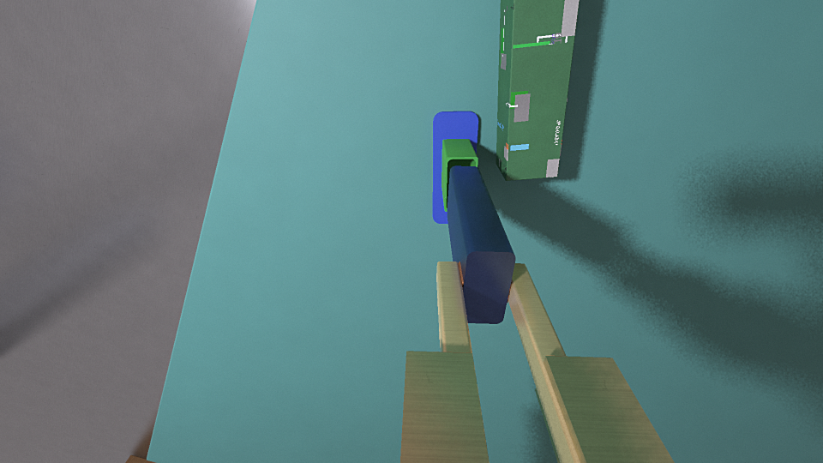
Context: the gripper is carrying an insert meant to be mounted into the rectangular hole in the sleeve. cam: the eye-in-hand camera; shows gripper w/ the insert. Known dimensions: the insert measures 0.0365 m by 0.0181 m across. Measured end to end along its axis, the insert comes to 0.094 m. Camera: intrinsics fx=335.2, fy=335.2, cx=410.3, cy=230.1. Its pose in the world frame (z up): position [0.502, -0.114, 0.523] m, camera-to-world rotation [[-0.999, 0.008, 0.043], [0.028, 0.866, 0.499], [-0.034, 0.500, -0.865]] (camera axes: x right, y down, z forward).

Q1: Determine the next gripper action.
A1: Twist the insert 2° counterclockwise, as seen from its tail end. Then push it straight in.
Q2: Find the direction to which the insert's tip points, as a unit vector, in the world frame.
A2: [0.00, 0.00, -1.00]
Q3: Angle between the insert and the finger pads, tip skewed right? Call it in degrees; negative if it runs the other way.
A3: 0
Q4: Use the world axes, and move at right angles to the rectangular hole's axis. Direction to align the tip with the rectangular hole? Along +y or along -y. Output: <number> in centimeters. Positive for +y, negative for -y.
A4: 0.00
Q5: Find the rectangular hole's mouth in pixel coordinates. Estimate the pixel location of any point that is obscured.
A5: [460, 185]
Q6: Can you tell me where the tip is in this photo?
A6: [462, 193]
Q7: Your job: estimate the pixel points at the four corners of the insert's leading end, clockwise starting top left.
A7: [450, 165], [480, 166], [473, 219], [446, 218]
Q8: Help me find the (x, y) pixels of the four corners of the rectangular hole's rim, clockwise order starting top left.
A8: [447, 159], [476, 158], [472, 210], [446, 210]
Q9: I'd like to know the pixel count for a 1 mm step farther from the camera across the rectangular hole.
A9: 1.4
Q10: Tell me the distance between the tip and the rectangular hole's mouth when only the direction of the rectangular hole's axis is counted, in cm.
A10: 1.33 cm
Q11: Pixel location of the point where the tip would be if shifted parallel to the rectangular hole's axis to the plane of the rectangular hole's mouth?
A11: [460, 185]
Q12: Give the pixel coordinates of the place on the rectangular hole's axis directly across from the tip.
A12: [462, 193]
